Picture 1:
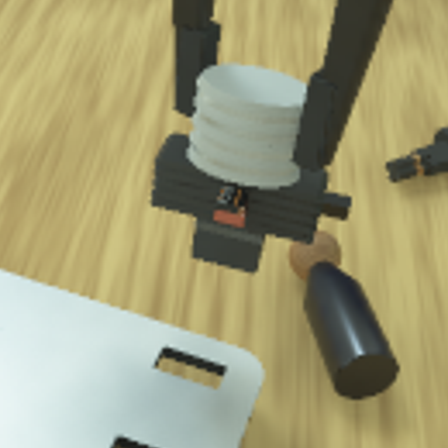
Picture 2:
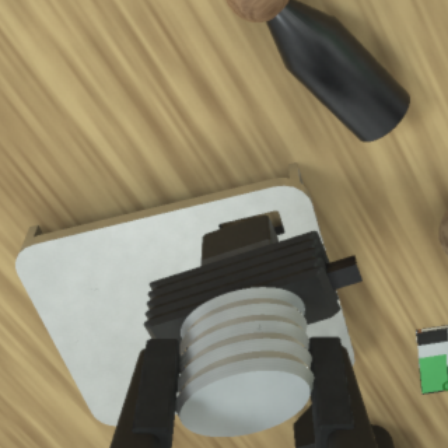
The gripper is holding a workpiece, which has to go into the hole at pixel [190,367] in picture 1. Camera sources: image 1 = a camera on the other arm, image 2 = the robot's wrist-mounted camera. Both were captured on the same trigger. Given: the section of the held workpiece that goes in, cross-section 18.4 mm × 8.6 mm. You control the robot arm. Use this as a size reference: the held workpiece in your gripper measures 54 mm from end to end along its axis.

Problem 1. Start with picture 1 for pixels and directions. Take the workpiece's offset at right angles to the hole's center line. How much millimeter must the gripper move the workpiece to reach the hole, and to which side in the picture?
4.6 mm to the left
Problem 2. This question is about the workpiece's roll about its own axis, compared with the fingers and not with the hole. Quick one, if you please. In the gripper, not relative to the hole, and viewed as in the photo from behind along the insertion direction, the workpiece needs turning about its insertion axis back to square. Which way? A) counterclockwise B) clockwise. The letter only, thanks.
B
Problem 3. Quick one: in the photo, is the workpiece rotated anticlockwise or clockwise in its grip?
It's rotated anticlockwise in its grip.
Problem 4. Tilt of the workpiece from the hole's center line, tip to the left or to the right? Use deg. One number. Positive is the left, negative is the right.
0
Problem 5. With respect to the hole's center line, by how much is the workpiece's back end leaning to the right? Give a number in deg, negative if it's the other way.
0
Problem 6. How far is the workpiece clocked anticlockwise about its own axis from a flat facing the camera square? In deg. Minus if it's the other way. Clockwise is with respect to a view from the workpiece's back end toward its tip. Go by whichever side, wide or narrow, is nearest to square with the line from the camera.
-5
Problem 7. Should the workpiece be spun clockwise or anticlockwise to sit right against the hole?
clockwise
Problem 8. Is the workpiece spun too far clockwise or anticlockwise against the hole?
anticlockwise
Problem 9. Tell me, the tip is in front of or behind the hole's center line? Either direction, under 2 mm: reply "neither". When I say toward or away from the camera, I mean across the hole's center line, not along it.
Behind
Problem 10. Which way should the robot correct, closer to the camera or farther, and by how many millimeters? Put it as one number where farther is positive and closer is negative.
-17.2 mm
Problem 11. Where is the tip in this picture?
(226, 256)
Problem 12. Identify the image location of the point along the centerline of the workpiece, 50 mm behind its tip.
(255, 97)
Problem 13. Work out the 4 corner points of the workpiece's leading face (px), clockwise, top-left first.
(198, 239), (260, 255), (254, 274), (191, 258)
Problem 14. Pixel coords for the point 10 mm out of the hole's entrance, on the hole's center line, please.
(194, 341)
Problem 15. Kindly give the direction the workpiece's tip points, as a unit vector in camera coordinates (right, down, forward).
[-0.11, 0.77, 0.63]
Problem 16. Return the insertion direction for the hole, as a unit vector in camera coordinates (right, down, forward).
[-0.10, 0.78, 0.62]
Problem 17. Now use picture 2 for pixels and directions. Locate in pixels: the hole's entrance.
(251, 228)
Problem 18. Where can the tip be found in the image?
(240, 236)
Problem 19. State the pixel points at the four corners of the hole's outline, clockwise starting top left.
(217, 224), (278, 209), (285, 233), (226, 247)
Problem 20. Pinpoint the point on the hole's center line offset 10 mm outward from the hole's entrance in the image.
(252, 249)
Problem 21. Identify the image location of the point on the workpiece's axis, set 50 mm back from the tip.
(244, 390)
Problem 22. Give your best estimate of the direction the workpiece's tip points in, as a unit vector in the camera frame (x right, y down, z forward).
[-0.06, -0.46, 0.89]
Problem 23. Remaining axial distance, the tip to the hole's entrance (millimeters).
26.6 mm
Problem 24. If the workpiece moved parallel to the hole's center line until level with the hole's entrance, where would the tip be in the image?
(239, 180)
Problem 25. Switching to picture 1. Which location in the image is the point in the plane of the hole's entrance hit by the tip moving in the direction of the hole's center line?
(213, 326)
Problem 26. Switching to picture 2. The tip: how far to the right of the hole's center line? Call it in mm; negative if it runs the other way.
-3.3
